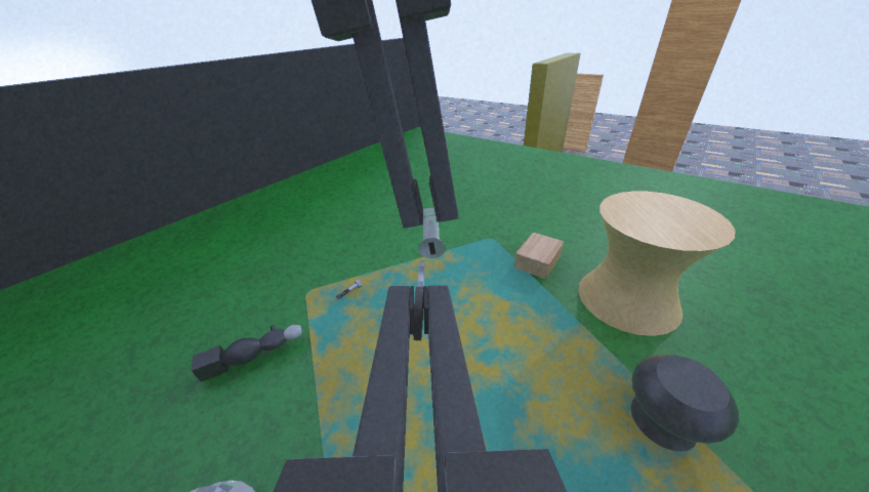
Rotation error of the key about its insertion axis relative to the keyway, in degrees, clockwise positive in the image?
+10

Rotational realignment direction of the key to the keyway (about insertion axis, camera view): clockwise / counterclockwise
counterclockwise

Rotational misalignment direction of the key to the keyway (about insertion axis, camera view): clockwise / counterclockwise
clockwise

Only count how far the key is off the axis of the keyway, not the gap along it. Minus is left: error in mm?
-5.2 mm

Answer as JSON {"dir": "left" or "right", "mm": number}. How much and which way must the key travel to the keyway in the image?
{"dir": "right", "mm": 5.2}

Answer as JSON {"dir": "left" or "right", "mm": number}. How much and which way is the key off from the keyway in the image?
{"dir": "left", "mm": 5.2}

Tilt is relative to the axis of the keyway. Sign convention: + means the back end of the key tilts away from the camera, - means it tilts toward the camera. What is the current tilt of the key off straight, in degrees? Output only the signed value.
+7

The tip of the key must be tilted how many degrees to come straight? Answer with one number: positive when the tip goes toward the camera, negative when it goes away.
-7°

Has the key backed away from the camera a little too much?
Yes

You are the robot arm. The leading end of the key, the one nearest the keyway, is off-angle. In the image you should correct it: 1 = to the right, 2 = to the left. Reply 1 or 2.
2
